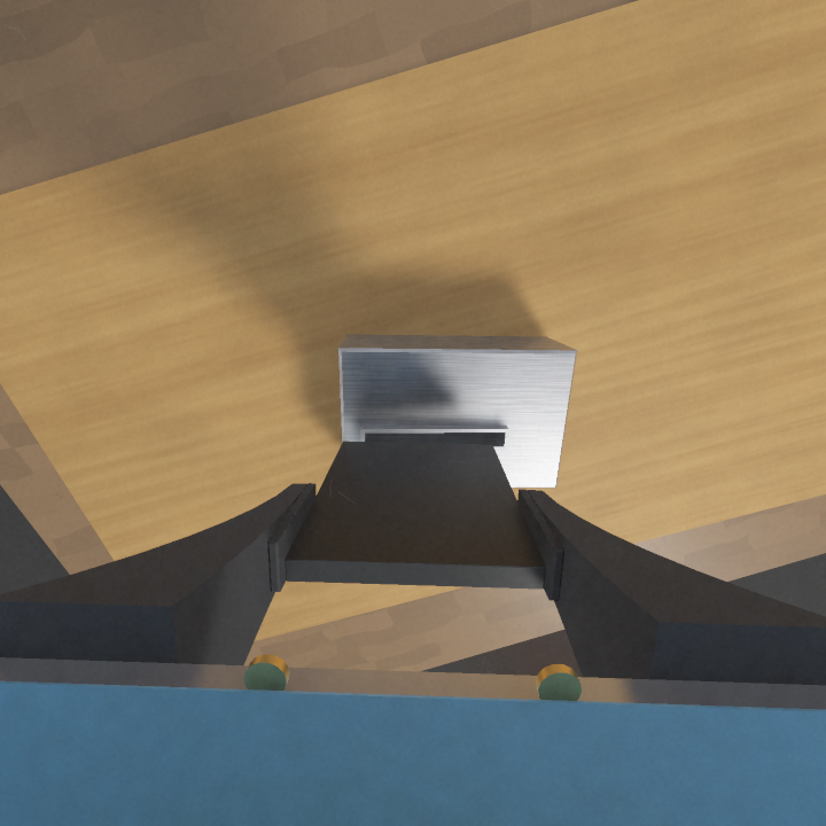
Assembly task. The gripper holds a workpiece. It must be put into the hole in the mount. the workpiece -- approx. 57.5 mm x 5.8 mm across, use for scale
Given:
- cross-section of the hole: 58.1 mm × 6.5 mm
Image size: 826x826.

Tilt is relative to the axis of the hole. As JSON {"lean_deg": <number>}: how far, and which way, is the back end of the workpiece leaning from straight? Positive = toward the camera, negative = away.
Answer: {"lean_deg": 3}
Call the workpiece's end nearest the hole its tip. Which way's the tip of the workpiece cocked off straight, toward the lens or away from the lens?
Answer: Away
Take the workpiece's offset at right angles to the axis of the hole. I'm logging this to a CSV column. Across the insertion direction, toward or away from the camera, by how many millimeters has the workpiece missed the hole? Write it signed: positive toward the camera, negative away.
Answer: 2.2
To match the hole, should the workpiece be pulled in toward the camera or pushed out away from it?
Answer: Pushed out
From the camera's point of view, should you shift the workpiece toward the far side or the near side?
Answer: The far side
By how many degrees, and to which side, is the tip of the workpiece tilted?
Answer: 4° to the right
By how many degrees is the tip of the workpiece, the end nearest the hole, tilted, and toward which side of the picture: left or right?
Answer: 4° to the right
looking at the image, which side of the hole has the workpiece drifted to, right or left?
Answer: left
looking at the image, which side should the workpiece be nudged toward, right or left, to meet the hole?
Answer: right
